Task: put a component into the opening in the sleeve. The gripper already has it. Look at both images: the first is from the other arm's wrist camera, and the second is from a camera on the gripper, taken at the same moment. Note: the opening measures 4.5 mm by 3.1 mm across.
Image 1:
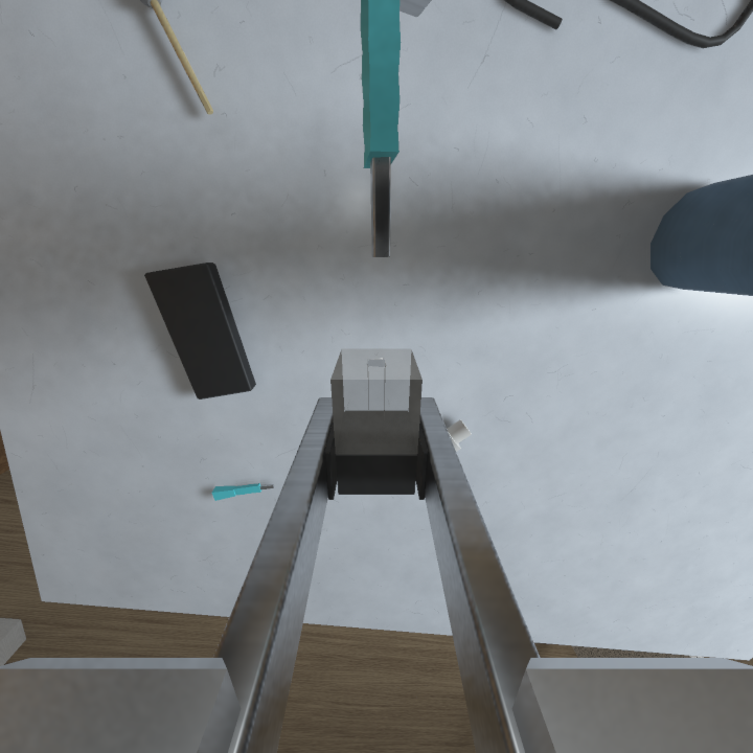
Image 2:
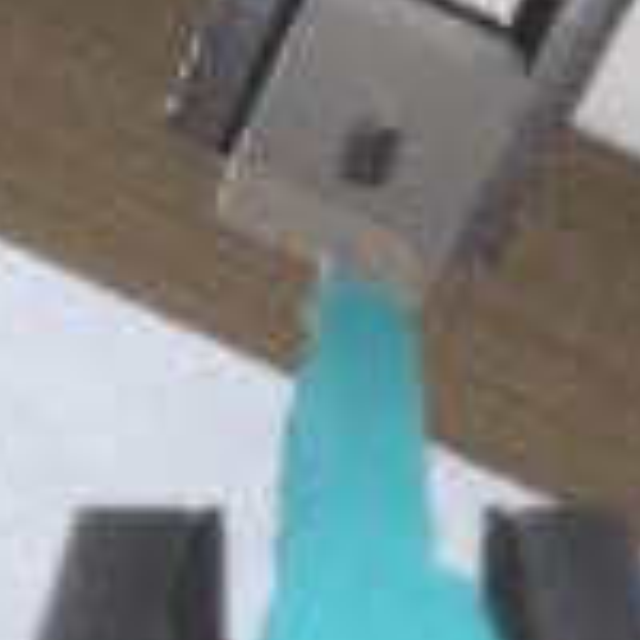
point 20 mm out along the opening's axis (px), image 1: (376, 241)
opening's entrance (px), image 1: (376, 362)

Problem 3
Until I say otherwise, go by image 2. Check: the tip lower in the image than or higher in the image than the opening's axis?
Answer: lower

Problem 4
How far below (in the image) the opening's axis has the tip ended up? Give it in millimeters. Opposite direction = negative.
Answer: 2
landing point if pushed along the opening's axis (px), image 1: (380, 357)
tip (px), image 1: (380, 257)

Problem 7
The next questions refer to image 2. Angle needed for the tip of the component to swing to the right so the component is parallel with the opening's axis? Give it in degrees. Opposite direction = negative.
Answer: 0
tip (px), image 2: (343, 275)

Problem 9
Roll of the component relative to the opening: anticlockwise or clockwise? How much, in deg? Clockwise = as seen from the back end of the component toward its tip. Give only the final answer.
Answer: anticlockwise, 8 degrees

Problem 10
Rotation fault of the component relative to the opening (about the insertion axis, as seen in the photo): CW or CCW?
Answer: CCW
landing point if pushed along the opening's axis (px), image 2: (343, 187)
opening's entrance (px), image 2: (371, 154)
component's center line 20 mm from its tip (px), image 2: (346, 428)

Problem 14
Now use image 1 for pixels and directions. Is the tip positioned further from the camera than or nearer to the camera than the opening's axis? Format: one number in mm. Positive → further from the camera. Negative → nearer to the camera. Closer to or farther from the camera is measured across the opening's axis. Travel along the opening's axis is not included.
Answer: 3
